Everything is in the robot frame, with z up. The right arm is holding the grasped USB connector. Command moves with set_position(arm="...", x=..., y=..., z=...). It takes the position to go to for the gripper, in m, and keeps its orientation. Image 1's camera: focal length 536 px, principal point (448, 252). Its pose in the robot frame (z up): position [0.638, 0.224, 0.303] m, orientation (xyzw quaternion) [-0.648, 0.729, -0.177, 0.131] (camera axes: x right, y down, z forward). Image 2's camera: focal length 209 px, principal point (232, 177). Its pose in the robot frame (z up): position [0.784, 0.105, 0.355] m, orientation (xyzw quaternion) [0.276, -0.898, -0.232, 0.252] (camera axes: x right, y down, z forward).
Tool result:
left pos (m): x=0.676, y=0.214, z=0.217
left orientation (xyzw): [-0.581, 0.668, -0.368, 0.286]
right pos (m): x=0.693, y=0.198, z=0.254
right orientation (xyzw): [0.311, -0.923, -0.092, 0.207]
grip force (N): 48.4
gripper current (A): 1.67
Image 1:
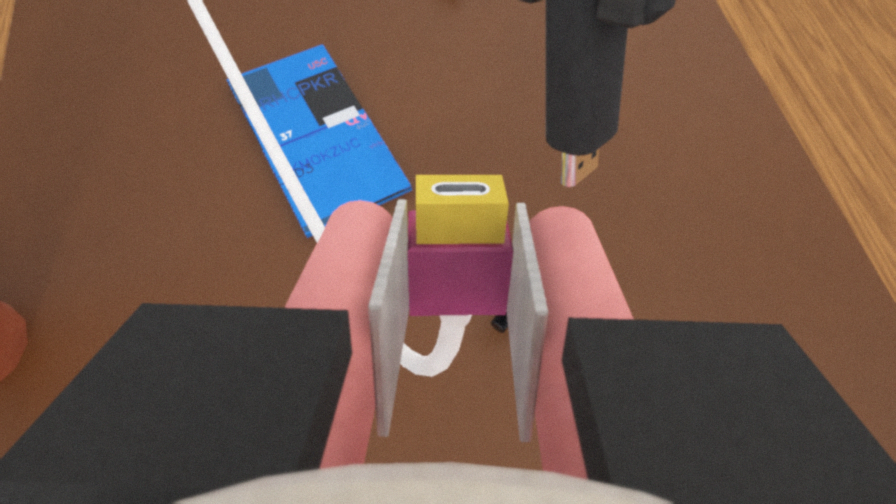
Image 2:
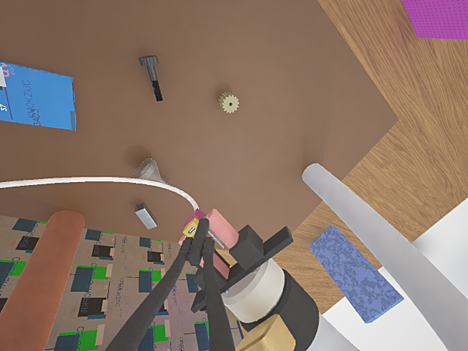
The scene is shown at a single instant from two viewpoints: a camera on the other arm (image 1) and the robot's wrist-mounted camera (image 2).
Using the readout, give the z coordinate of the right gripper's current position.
0.254 m
